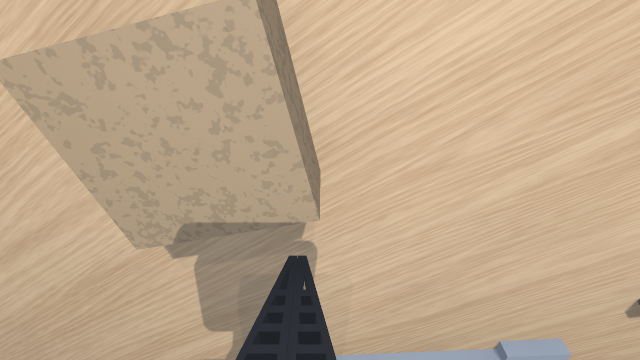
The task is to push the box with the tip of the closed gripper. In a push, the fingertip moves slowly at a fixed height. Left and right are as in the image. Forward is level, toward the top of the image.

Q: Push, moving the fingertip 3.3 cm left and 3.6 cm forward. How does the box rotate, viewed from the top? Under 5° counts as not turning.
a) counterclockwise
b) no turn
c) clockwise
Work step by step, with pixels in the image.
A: The push goes from (298, 261) to (198, 189).
In the image, it goes mostly left.
The center of mass is at (199, 131). Projected to the push's height, it's at (190, 142).
The push's line passes below the center of mass.
Pushing left, below the center of mass, turns it clockwise.
Answer: c

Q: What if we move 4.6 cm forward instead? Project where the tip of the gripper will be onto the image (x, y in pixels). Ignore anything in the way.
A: (292, 165)

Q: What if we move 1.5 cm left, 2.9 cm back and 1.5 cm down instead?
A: (274, 275)
